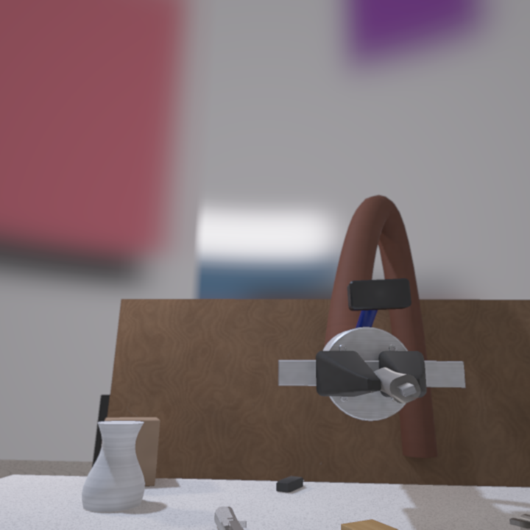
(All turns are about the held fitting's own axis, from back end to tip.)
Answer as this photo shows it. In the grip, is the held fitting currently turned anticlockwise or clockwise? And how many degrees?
Anticlockwise, 22 degrees

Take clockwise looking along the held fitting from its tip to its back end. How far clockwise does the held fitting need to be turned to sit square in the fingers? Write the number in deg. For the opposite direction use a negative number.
22

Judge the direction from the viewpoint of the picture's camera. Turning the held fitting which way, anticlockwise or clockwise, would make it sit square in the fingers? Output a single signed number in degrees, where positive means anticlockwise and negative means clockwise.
-22
